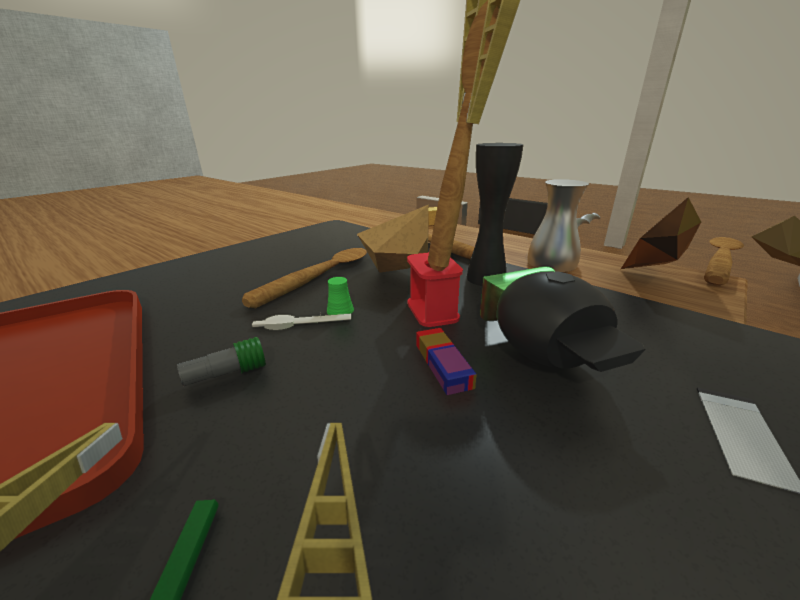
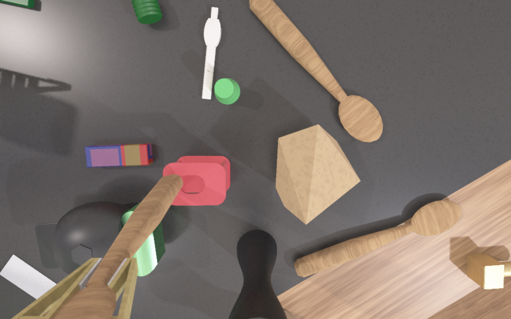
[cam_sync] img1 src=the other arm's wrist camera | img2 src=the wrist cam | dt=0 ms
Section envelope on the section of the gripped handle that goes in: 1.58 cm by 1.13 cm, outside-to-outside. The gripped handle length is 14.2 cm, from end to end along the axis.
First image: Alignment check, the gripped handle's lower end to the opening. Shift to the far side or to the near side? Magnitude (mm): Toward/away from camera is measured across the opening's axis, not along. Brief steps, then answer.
The first image: leading end at (436, 268), opening at (434, 263)
The second image: leading end at (173, 180), opening at (192, 184)
Let g be the gap along the axis, d the offset away from the first image's camera, and s the offset to the right in the first image
s ≈ 1.3 mm
In the first image it looks -2.9 mm out along the axis: 0.93 g + 0.36 d = -2.9
In the second image it looks -11.1 mm across the axis (right is positive): 0.92 d + 0.4 s = -11.1
Solving: g = 1.8 mm, d = -12.6 mm
Answer: 12.6 mm to the far side

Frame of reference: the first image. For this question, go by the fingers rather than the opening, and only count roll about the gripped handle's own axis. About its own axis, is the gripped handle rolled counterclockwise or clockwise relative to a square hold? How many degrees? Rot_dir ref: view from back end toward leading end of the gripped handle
12° counterclockwise

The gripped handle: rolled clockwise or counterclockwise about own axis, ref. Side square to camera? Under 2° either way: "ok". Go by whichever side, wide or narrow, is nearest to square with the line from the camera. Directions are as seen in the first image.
Counterclockwise

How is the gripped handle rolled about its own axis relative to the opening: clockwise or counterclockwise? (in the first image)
Counterclockwise

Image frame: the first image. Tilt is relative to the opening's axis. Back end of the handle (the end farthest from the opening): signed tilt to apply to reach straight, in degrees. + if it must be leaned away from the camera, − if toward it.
-3°

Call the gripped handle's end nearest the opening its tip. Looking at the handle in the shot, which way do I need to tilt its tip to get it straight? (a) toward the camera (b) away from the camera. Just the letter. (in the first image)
b
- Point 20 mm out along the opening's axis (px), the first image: (435, 235)
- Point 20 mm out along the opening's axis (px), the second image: (185, 191)
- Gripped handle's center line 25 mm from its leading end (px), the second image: (161, 196)
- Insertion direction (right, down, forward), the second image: [0.00, -0.14, 0.99]
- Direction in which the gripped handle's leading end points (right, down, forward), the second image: [0.00, -0.30, 0.95]
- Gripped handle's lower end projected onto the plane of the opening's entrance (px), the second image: (173, 180)
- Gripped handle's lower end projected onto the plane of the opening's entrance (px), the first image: (436, 270)

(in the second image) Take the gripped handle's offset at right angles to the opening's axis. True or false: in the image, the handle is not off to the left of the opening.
False

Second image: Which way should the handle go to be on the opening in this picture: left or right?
right
